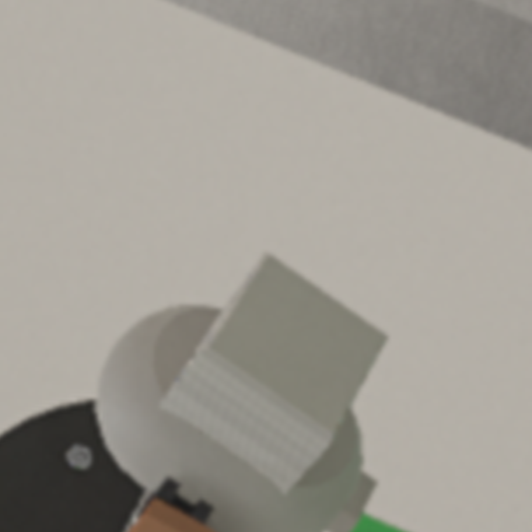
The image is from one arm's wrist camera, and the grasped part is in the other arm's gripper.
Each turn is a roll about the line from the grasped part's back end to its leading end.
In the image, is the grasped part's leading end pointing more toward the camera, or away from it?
toward

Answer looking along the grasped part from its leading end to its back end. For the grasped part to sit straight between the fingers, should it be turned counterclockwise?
yes

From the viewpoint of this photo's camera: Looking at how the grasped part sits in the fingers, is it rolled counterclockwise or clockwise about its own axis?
clockwise
